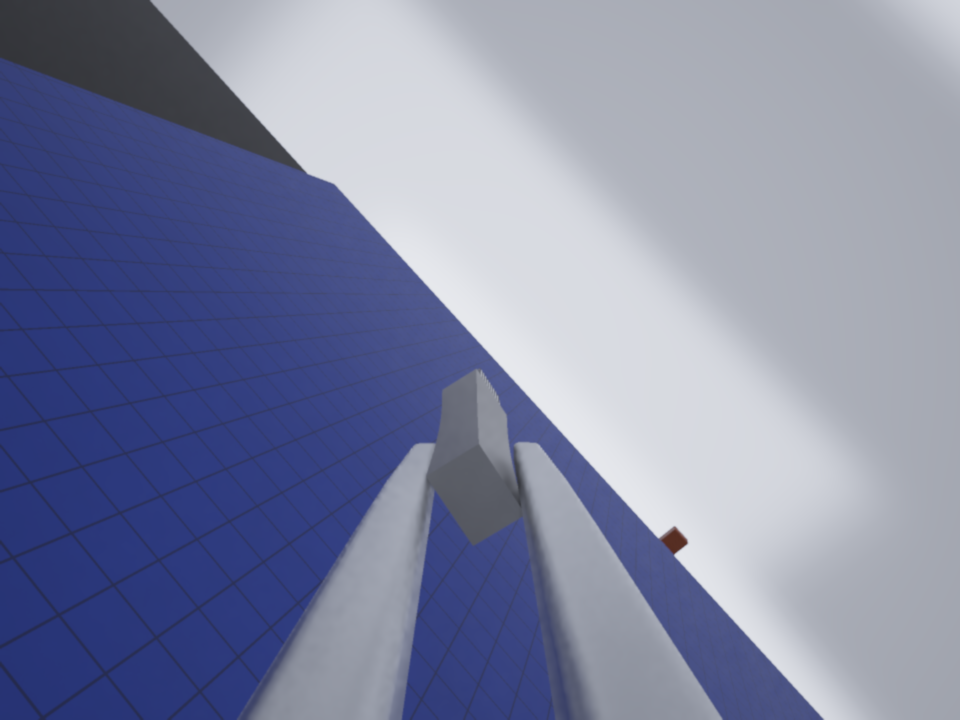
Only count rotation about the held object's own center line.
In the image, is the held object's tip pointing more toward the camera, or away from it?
away

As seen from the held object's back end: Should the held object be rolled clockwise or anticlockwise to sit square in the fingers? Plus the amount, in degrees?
clockwise, 32 deg
